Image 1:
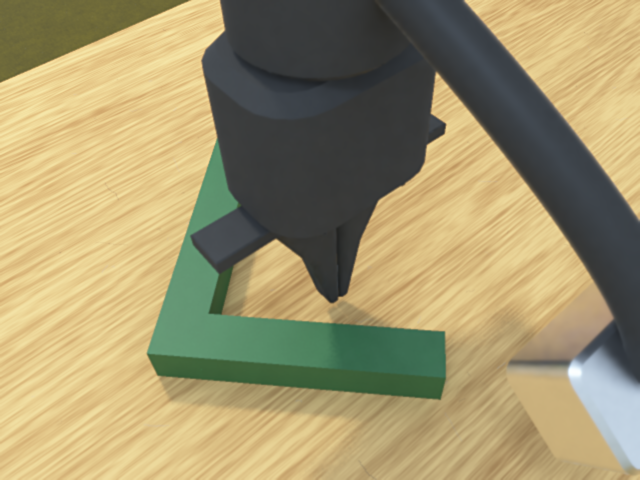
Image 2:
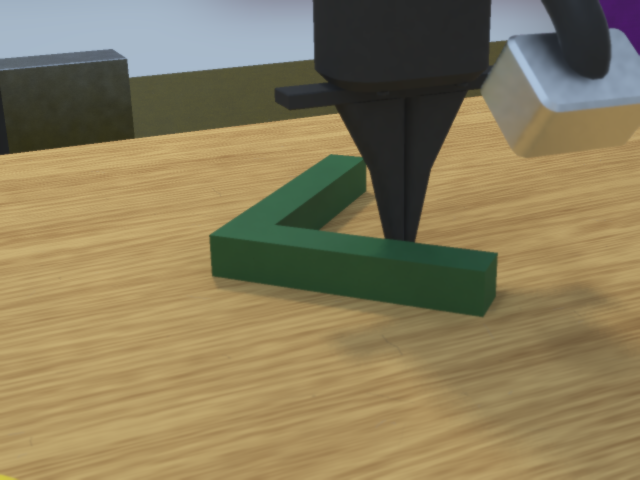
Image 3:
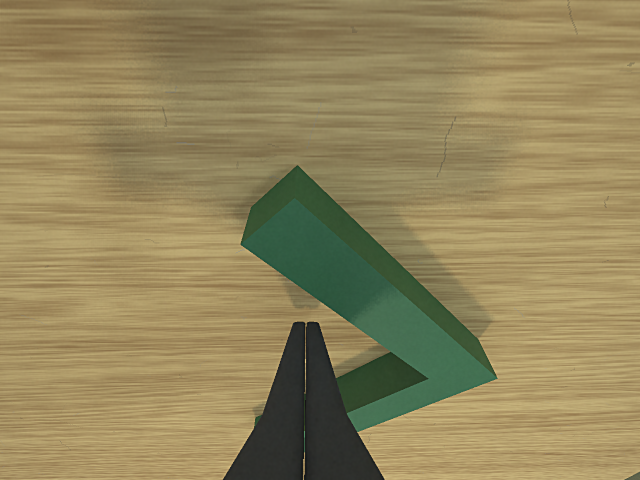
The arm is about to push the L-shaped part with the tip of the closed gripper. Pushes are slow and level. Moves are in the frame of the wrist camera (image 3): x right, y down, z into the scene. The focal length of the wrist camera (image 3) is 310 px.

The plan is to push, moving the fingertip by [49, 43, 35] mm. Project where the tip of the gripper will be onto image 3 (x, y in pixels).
[408, 396]

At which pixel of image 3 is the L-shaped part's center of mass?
[360, 364]

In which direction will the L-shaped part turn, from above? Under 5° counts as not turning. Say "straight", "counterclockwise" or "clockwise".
straight

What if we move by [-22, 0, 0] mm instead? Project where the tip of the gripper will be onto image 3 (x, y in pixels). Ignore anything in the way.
[247, 329]
